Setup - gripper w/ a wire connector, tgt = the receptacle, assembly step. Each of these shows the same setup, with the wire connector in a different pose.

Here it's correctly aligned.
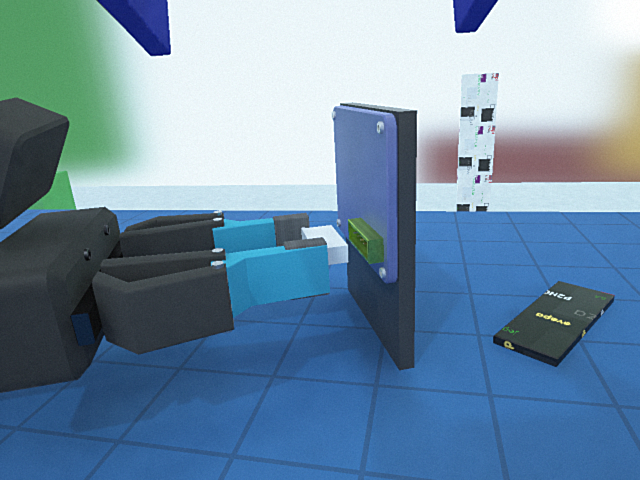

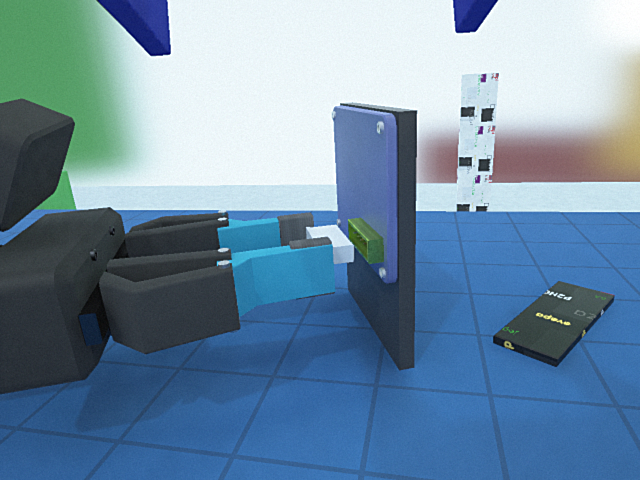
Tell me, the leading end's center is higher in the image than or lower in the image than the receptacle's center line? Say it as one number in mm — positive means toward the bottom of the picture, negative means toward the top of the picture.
0.1
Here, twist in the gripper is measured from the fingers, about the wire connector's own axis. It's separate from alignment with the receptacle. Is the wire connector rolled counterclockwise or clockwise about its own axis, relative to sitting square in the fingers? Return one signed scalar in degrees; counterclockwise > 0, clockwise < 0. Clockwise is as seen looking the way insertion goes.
0
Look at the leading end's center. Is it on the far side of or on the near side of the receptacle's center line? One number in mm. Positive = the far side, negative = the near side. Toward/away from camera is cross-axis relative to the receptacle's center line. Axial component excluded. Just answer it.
0.0
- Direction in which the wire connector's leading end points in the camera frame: [0.97, -0.12, 0.19]

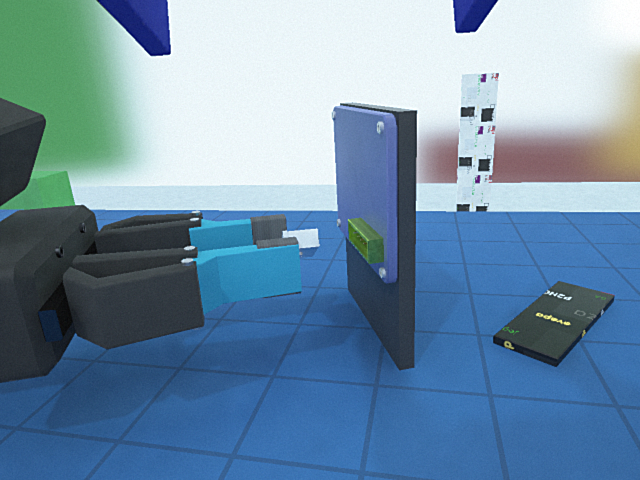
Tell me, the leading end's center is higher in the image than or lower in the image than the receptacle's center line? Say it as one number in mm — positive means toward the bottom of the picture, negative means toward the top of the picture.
-1.0
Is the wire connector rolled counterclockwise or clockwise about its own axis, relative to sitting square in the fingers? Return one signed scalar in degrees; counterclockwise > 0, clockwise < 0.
29
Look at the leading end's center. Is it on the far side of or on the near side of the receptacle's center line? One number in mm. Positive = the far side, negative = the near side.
3.6
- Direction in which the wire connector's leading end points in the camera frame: [0.99, -0.10, 0.13]

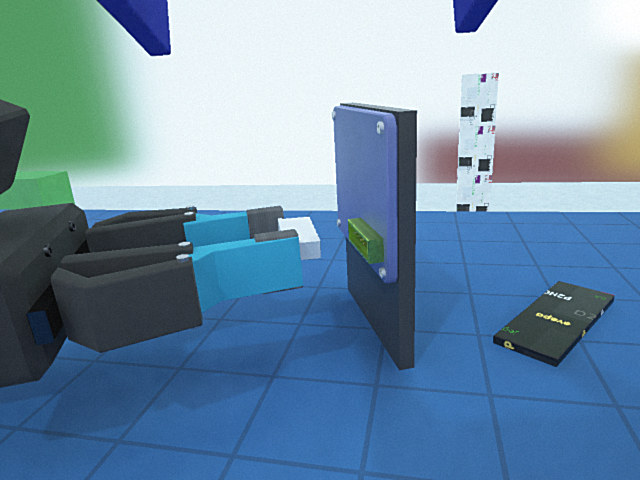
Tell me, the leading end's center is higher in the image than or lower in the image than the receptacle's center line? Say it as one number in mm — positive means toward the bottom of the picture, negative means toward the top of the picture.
-4.7
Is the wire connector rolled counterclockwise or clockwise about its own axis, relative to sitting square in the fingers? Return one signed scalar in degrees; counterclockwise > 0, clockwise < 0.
-4
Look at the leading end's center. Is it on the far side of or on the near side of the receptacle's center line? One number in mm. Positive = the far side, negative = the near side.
-3.8
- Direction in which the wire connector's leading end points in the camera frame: [0.98, -0.09, 0.16]

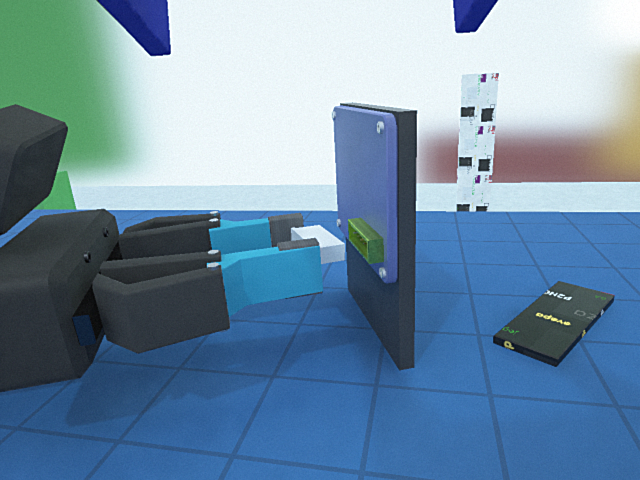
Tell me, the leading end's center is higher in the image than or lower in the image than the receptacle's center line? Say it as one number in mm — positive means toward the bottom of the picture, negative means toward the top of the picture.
-1.0
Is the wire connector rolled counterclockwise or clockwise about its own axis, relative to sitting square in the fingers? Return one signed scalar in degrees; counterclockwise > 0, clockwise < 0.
0
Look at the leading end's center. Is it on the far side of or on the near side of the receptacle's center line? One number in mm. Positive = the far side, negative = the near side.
9.2
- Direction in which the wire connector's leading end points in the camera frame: [0.92, -0.14, 0.36]

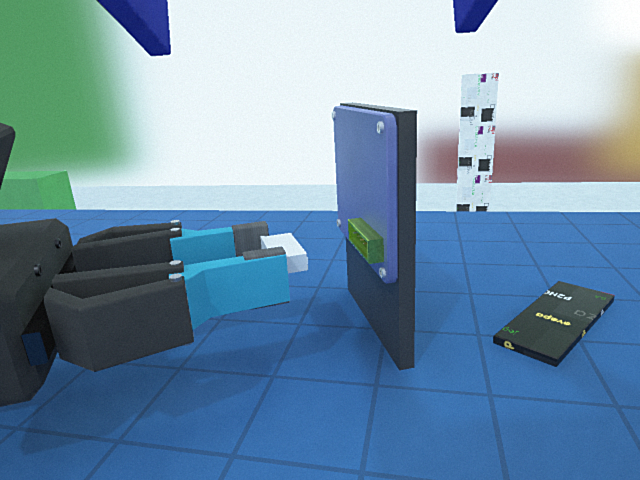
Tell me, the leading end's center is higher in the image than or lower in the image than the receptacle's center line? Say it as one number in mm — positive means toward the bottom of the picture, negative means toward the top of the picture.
1.3
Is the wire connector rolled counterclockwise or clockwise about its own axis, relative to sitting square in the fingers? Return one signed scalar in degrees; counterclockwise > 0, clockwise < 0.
0
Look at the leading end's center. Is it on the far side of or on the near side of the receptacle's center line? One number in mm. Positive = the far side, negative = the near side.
6.7
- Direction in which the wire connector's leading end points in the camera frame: [0.95, -0.14, 0.27]

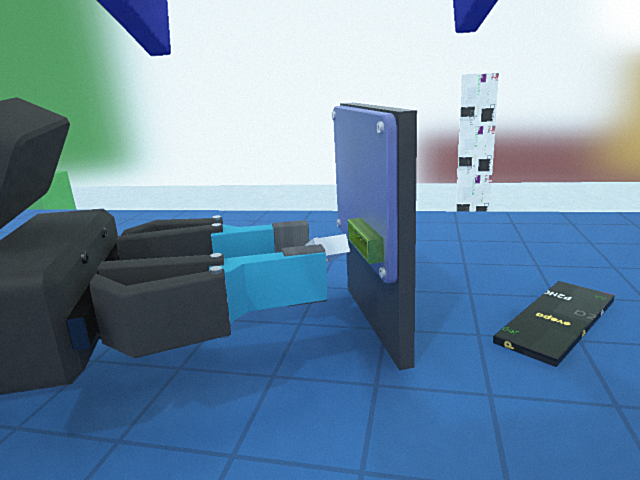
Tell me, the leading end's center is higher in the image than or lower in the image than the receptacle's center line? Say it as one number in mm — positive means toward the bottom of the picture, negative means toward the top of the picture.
3.2
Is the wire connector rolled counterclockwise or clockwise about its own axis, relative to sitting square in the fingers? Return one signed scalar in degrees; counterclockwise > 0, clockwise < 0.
29
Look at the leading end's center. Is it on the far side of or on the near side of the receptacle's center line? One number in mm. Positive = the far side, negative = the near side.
1.1
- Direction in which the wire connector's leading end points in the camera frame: [0.94, -0.14, 0.31]

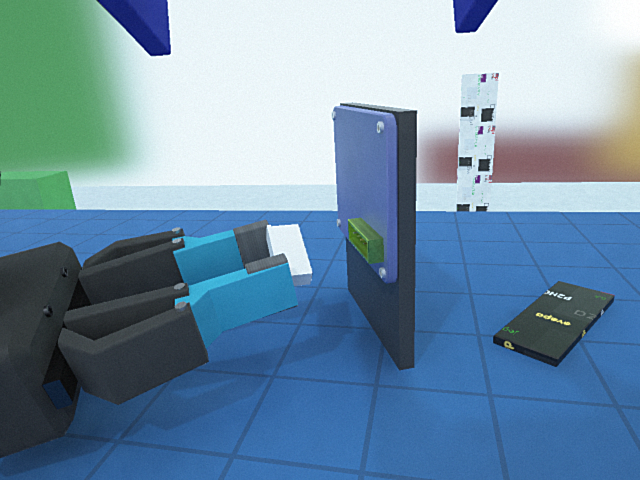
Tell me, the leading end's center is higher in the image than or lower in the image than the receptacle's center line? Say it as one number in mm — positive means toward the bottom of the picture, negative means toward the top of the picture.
3.0
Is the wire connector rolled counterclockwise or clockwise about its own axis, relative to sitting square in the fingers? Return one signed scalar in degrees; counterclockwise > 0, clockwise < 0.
-22
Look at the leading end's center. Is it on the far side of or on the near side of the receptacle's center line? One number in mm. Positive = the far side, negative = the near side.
4.5
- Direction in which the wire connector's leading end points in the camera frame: [0.96, -0.09, 0.27]
